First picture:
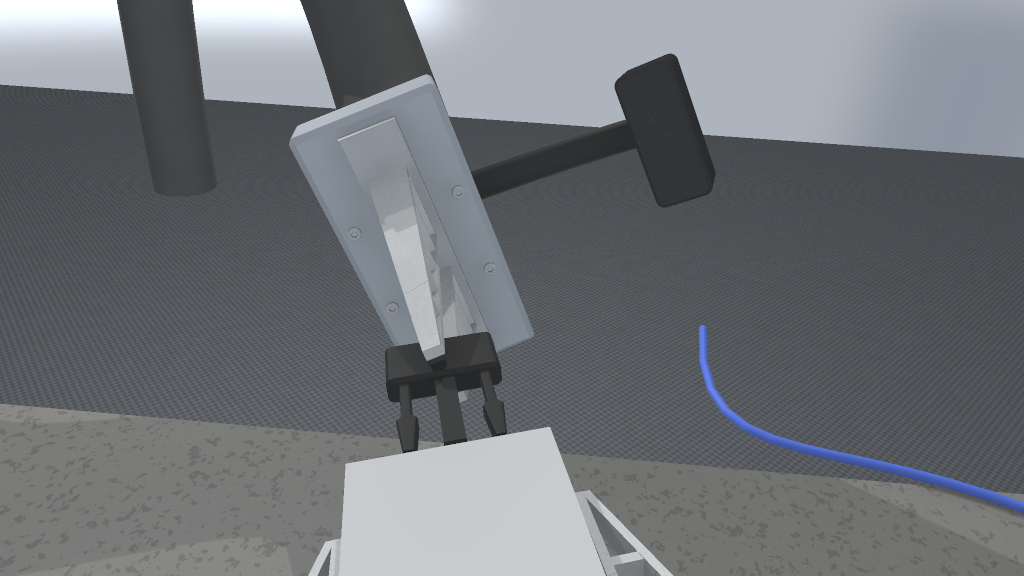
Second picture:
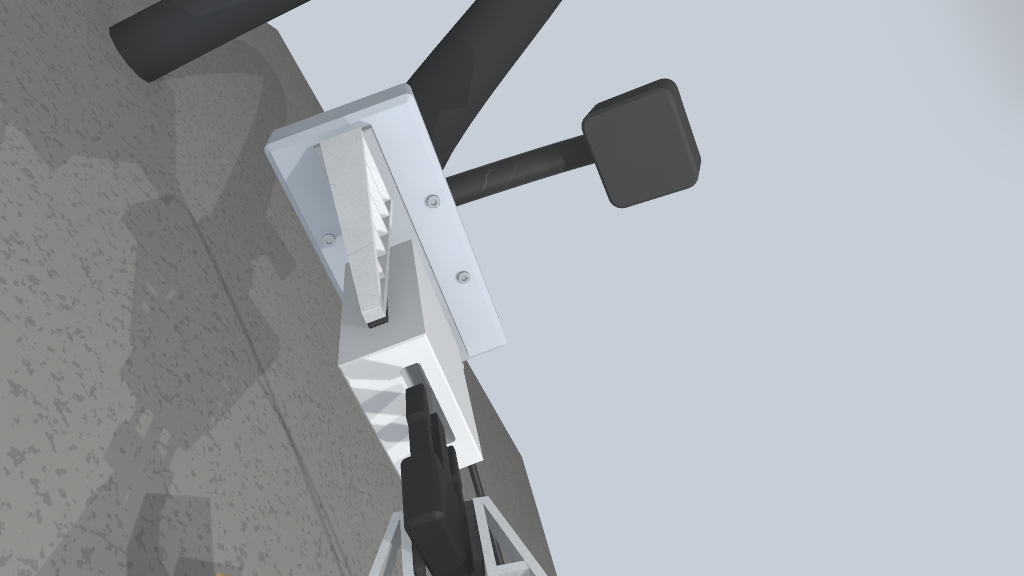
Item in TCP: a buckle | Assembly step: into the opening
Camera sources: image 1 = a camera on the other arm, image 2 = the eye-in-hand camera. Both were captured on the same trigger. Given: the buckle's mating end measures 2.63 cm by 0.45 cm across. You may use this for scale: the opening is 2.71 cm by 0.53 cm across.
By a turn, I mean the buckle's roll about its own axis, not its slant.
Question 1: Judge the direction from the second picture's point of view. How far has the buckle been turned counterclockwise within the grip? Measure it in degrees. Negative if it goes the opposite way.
15
